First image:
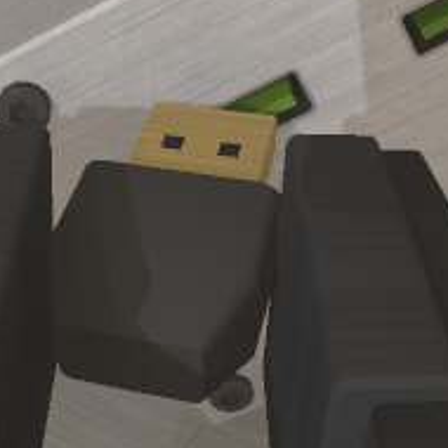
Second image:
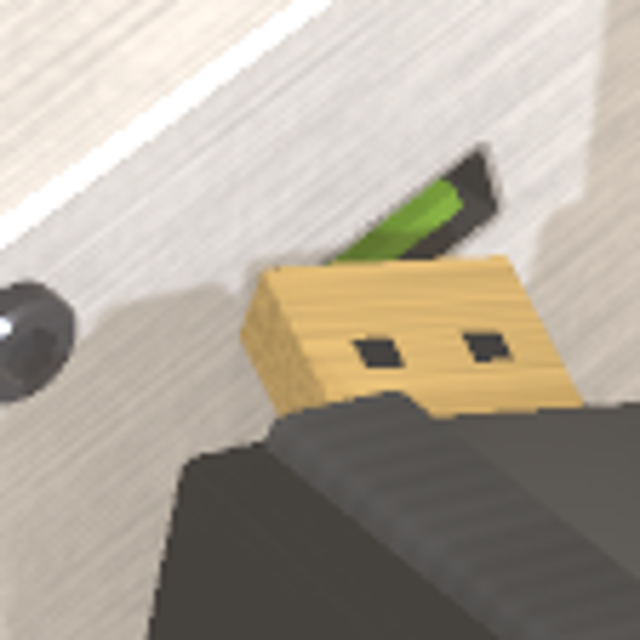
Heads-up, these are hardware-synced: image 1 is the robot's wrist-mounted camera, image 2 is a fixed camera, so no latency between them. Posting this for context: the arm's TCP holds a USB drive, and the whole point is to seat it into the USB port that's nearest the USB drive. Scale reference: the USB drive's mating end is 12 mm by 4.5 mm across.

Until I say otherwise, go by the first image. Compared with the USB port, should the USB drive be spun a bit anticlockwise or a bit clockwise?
anticlockwise
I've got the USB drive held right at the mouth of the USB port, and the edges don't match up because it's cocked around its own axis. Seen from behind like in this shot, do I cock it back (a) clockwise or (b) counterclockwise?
b
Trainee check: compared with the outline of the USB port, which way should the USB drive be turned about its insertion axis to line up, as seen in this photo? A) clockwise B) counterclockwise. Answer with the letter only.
B
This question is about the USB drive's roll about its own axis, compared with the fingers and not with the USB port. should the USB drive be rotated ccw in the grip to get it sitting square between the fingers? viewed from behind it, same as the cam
no
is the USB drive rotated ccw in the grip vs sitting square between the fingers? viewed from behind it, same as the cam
yes
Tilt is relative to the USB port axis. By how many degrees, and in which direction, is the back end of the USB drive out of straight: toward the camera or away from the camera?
7°, away from the camera
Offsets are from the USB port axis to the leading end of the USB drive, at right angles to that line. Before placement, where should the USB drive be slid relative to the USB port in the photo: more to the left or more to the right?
It should be slid more to the right.
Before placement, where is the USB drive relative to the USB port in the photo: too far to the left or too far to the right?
It's too far to the left.
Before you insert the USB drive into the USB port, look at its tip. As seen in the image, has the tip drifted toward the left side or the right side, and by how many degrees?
The right side, 19 degrees
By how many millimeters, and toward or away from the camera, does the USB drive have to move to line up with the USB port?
1.4 mm away from the camera.
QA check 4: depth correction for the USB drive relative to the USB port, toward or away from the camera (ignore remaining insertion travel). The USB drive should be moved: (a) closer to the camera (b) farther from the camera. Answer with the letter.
b
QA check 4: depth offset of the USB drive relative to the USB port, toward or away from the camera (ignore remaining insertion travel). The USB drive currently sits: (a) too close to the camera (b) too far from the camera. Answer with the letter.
a
